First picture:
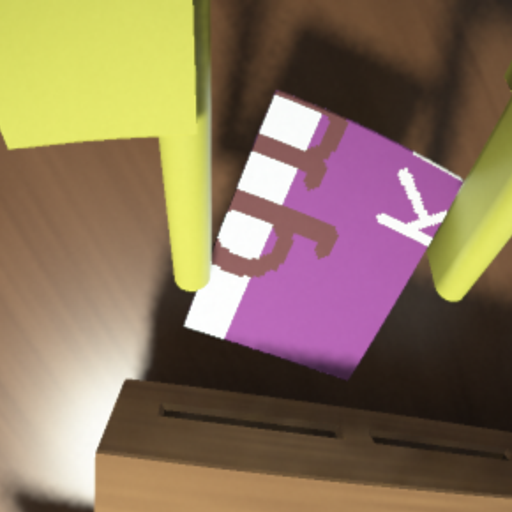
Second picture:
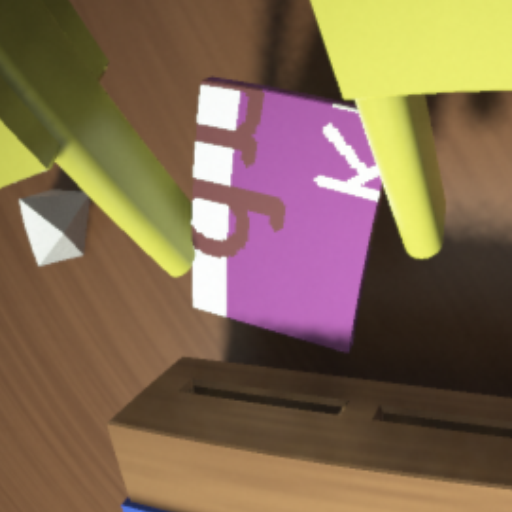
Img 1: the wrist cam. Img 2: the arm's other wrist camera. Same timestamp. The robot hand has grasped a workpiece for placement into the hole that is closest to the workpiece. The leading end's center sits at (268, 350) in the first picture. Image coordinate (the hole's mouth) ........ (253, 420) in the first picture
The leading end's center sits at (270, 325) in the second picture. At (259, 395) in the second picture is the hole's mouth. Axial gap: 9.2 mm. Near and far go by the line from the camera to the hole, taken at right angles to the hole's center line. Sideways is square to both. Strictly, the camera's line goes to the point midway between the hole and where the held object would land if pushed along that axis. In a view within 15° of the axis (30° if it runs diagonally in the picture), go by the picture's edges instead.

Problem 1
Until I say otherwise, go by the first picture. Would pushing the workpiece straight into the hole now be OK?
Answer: No. Tilt the workpiece's tail end 13.4° to the left and 10.2° further from the camera, pivoting on its leading end. Move the workpiece 3.7 mm nearer to the camera. Then push it straight in.
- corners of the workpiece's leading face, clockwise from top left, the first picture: (185, 319), (344, 373), (346, 381), (184, 326)
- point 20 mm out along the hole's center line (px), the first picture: (280, 278)
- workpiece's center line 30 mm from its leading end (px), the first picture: (368, 147)
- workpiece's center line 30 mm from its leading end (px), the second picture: (294, 110)
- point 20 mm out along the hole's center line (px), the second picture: (248, 255)
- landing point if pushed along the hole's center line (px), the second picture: (274, 384)
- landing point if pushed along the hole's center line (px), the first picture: (257, 409)
